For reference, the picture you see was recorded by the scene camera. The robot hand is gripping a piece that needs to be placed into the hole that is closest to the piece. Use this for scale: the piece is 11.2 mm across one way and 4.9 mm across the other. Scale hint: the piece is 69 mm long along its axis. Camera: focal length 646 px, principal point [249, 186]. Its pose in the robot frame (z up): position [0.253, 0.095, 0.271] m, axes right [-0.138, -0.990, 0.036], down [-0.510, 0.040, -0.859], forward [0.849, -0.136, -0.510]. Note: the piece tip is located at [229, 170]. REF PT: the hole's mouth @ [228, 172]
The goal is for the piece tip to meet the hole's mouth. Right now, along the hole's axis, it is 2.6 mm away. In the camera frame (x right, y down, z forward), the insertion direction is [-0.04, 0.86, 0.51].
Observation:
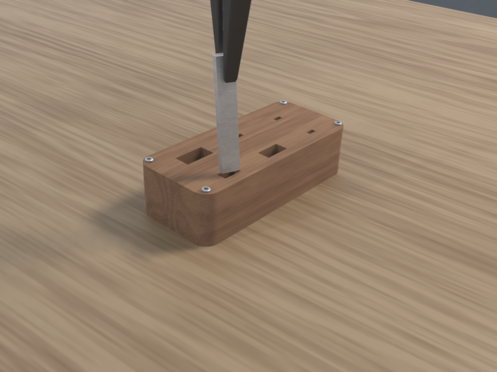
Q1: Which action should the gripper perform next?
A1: Tilt the piece's top 4° right and 5° towards the camera, pivoting on its tip. Roll it 24° counterclockwise, as seen from its top. Shift the piece 3 mm away from the camera. Then guide it straight in.
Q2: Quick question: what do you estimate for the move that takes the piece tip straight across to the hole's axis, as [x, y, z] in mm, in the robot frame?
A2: [2.8, 0.2, 0.0]
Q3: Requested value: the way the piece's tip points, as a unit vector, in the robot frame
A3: [-0.09, -0.06, -0.99]
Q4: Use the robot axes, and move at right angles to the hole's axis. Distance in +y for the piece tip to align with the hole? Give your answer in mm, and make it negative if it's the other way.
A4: 0
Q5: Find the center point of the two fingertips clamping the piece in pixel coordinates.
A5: [227, 79]
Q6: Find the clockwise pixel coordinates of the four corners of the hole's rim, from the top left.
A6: [217, 174], [232, 166], [240, 170], [225, 178]
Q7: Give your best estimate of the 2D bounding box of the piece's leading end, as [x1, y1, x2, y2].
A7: [219, 167, 240, 174]
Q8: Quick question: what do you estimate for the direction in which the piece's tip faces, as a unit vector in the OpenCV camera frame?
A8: [0.03, 0.90, 0.44]
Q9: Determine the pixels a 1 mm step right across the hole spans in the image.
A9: 1.7
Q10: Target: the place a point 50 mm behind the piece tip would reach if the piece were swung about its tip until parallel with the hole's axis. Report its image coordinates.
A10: [231, 90]
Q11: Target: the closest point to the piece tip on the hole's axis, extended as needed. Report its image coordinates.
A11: [228, 168]
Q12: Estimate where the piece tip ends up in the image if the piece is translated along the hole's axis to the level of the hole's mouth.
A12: [229, 174]
